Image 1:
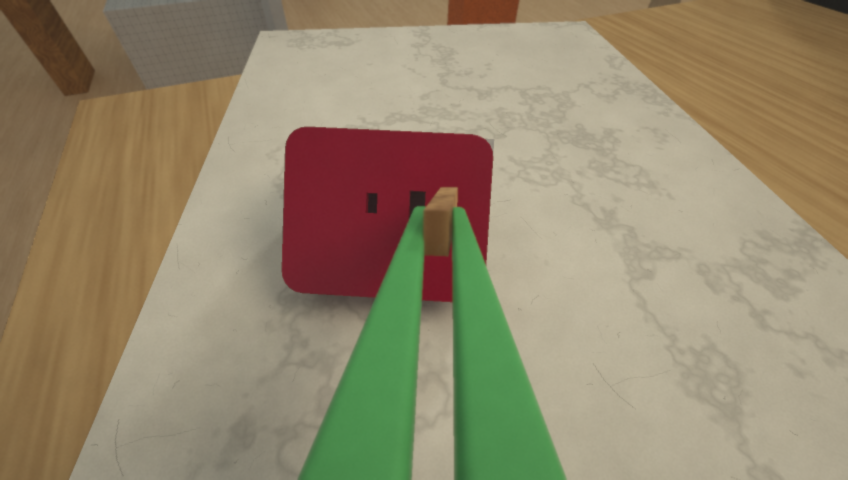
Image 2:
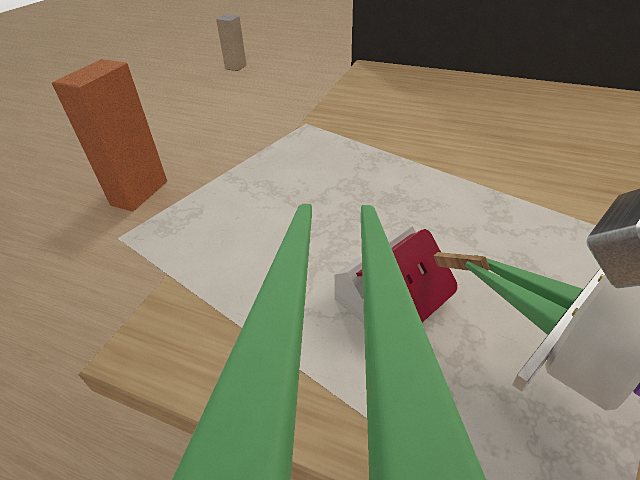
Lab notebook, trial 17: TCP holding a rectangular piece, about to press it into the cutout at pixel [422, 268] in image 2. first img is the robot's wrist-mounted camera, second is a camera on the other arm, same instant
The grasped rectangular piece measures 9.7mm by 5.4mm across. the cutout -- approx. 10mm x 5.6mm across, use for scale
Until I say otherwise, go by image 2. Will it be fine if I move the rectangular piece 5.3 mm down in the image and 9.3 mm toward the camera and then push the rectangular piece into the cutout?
Not yet. Swing the rectangular piece's tail end 12° up in the image, pivoting on its tip. Then make that move, and slide it straight in.
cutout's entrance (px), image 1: (416, 205)
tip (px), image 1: (448, 202)
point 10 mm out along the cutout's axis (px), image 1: (415, 204)
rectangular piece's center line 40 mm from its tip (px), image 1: (437, 229)
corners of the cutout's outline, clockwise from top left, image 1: (409, 190), (425, 191), (424, 220), (408, 219)
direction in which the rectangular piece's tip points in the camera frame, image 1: [0.12, -0.24, 0.96]
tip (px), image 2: (437, 259)
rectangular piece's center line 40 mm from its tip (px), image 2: (480, 264)
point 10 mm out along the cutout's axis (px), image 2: (431, 267)
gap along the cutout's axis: 8.5 mm
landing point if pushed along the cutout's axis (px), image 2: (430, 260)
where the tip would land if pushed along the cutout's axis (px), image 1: (448, 203)
